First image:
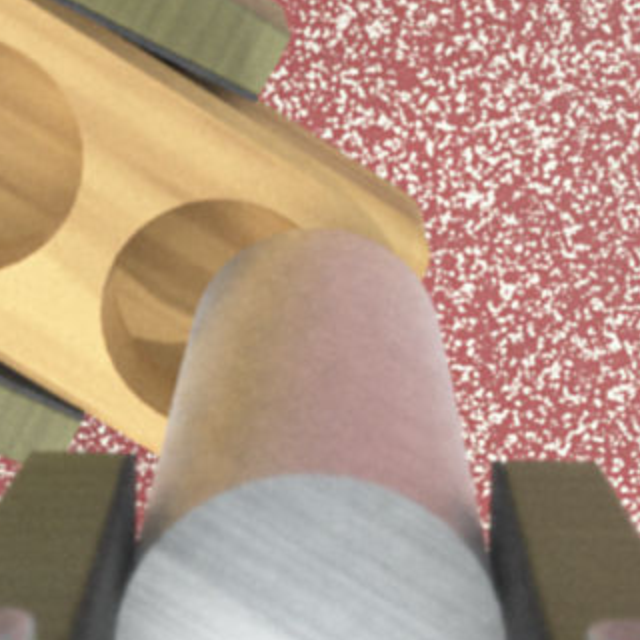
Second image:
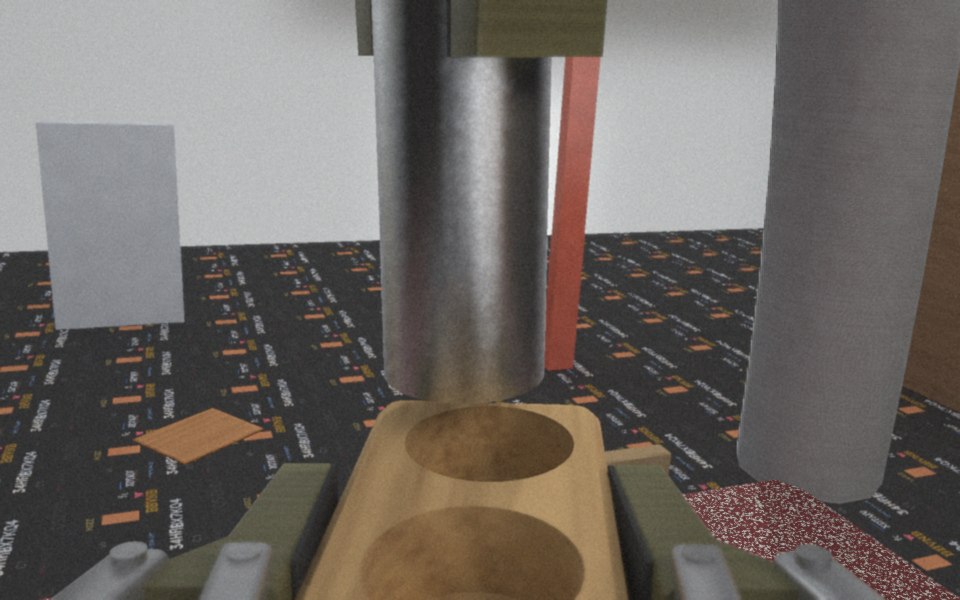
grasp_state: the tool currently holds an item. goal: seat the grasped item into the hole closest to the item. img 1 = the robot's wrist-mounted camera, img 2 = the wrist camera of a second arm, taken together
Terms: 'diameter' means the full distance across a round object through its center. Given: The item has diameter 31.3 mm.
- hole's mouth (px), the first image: [221, 316]
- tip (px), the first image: [316, 349]
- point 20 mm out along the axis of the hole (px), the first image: [211, 369]
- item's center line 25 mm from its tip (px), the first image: [314, 424]
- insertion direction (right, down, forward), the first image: [0.01, -0.20, 0.98]
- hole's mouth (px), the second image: [489, 440]
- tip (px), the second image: [464, 371]
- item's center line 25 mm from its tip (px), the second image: [463, 247]
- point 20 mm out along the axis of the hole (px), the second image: [489, 339]
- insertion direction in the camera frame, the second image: [0.00, 0.96, 0.29]
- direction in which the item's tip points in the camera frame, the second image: [0.00, 0.96, 0.29]
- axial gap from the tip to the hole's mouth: 9.3 mm
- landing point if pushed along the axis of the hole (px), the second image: [464, 414]
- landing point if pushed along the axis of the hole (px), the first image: [316, 326]
